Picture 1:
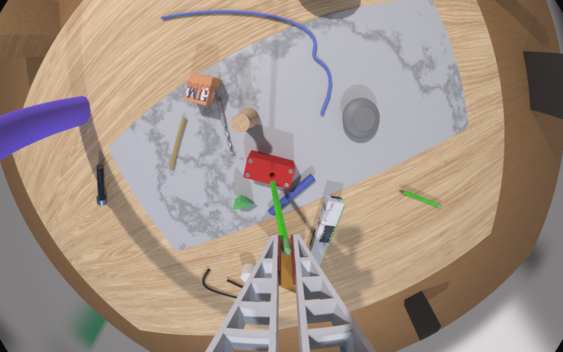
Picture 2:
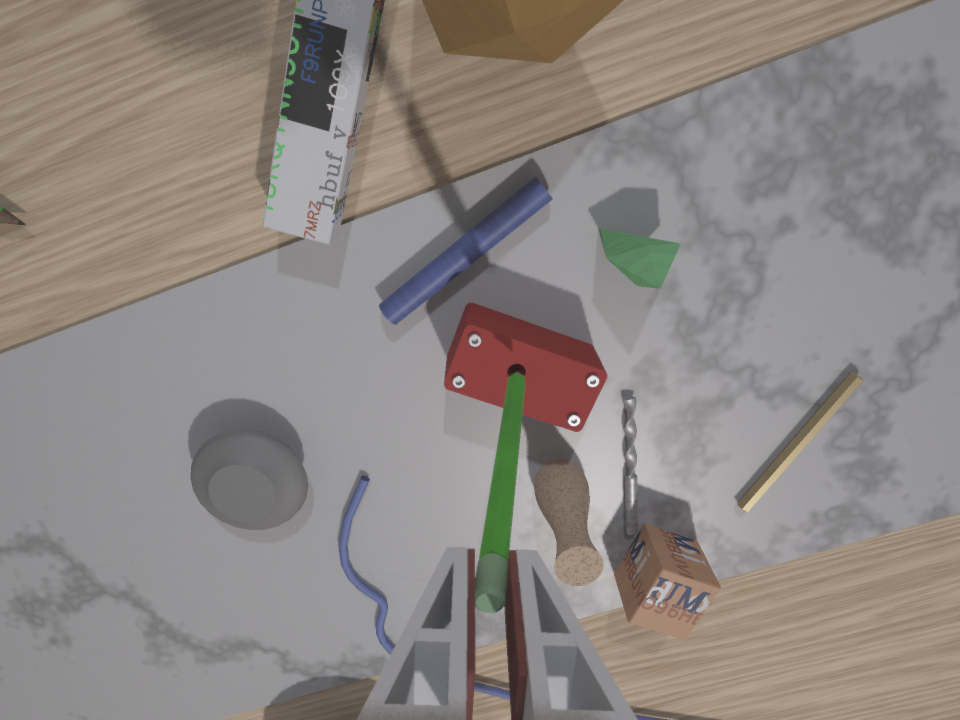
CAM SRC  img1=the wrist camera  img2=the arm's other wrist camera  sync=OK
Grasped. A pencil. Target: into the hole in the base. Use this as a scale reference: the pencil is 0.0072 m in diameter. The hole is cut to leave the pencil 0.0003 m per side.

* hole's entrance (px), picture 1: [272, 175]
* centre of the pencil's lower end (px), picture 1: [272, 180]
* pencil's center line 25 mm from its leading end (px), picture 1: [274, 189]
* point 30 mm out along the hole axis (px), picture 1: [271, 185]
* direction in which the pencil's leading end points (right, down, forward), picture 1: [-0.12, -0.38, 0.92]
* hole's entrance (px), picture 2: [516, 372]
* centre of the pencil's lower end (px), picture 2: [518, 371]
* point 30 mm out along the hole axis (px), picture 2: [521, 404]
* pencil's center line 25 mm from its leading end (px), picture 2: [514, 398]
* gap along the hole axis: 7.9 mm
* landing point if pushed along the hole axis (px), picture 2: [516, 364]
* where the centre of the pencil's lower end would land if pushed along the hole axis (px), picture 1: [272, 177]

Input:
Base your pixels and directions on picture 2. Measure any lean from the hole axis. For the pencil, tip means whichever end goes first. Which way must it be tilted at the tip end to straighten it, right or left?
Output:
left

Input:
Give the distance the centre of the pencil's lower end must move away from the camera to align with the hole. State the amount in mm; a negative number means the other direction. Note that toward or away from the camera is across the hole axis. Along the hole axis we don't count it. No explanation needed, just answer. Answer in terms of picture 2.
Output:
3.6

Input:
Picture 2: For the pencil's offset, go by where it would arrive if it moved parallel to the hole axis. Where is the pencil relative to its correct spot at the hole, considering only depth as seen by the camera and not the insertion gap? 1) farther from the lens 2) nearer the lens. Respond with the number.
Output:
2

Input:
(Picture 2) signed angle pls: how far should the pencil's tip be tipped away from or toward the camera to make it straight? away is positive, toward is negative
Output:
-2°

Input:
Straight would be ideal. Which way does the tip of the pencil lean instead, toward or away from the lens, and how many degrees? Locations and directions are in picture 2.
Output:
Away from the lens, 2°

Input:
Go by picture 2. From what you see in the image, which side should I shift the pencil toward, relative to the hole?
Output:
The left
